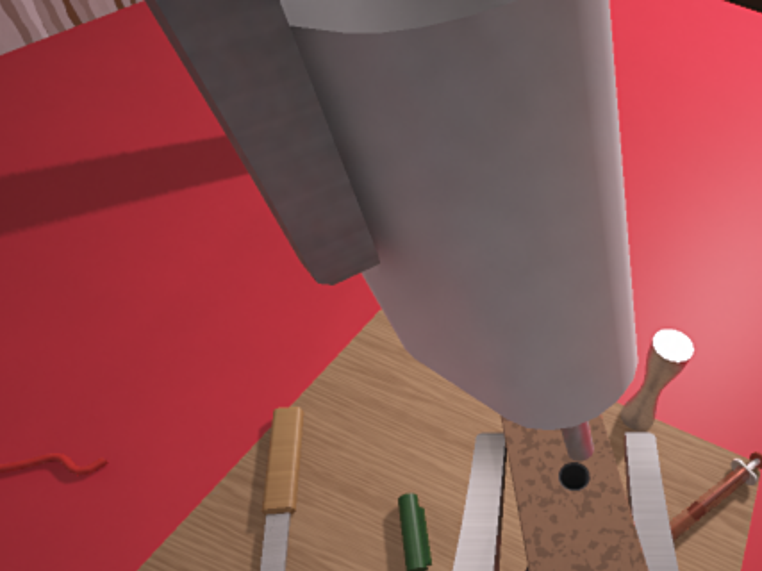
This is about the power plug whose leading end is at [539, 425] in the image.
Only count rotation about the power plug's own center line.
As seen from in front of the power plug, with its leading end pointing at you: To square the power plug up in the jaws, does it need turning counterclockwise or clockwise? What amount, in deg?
10 degrees counterclockwise

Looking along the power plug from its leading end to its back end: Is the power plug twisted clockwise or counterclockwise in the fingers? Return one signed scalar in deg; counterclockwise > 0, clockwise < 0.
-10

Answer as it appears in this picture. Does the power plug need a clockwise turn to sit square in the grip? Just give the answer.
Yes

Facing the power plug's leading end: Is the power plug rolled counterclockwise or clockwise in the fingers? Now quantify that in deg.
10 degrees clockwise
